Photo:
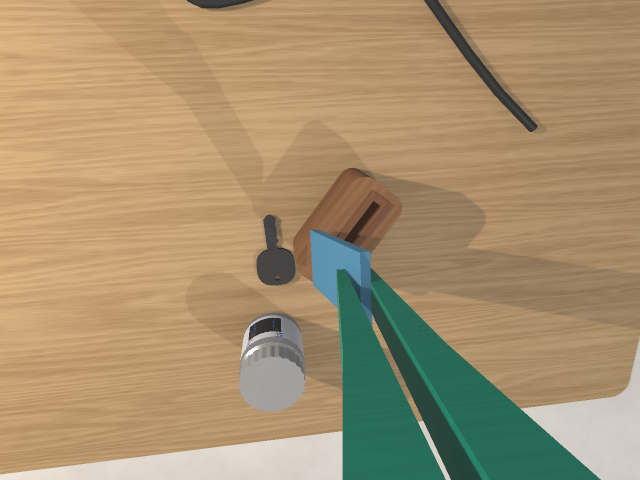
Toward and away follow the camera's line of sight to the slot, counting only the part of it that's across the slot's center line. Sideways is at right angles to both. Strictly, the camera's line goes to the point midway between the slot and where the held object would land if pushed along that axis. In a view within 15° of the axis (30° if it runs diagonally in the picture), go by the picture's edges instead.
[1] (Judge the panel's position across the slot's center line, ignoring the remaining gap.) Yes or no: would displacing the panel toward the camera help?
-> Yes

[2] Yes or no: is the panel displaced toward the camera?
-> No

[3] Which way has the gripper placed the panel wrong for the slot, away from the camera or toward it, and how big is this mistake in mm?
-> Away from the camera, 1.6 mm.

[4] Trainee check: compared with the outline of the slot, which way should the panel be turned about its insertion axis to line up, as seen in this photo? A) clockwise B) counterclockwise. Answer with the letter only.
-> A

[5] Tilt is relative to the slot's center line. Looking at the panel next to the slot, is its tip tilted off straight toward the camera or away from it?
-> Its tip is tilted off away from the camera.

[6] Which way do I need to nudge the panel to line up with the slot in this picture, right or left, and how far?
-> Right, 31.9 mm

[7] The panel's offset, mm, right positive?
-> -31.9 mm

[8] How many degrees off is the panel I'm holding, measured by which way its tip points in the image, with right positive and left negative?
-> -13°

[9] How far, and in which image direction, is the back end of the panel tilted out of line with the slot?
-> 13° to the right
